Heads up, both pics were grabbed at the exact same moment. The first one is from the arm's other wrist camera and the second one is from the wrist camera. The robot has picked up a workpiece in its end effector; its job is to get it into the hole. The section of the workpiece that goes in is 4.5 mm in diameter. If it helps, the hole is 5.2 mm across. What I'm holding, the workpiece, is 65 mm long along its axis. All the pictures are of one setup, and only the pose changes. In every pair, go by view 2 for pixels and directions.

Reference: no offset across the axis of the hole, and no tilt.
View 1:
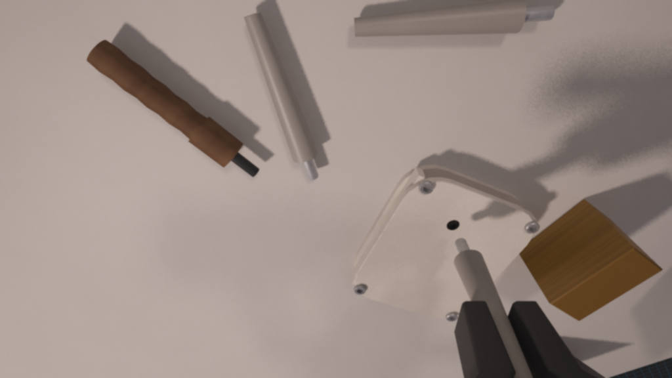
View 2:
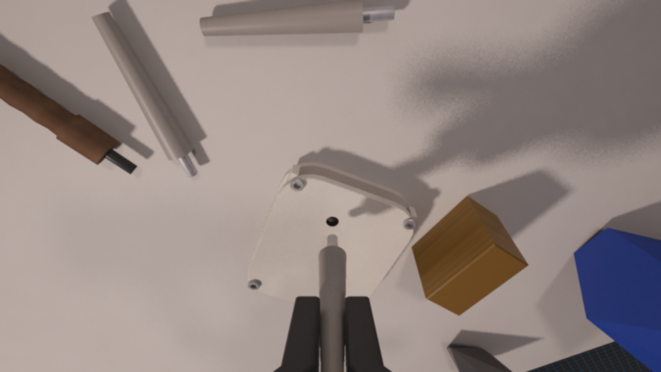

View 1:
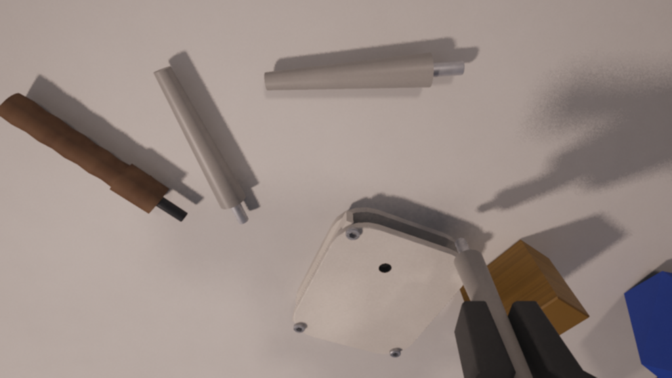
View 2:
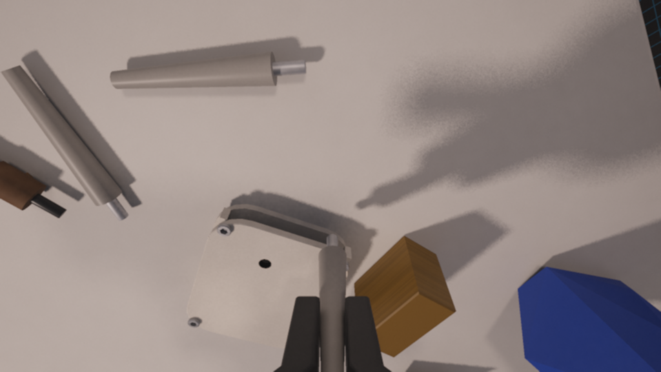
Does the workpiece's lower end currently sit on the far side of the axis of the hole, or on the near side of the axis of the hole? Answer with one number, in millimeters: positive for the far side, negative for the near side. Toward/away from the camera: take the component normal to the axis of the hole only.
-19.0

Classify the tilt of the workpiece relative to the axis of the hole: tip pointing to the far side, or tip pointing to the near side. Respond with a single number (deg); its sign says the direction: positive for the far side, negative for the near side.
0

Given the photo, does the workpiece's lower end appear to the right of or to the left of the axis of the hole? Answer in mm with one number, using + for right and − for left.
27.0
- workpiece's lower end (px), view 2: (332, 238)

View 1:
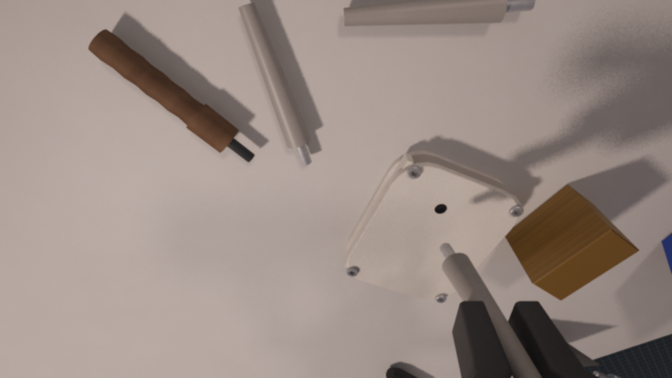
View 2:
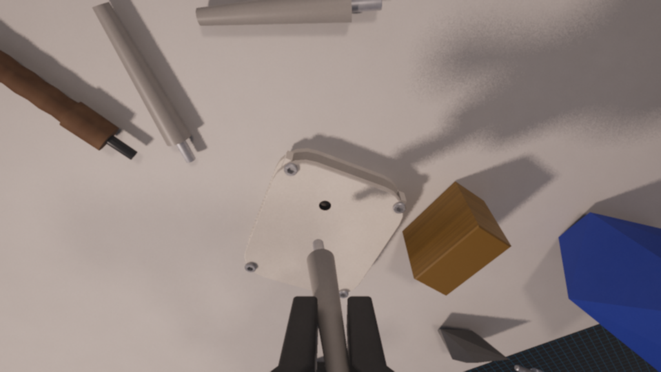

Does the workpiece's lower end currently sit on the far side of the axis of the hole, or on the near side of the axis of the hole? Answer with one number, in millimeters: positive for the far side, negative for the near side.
4.0

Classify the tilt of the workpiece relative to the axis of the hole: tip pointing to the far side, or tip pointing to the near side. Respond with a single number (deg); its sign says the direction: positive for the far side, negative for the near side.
5

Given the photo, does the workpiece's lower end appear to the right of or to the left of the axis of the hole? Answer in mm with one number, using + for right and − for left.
-2.4
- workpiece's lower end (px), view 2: (317, 243)
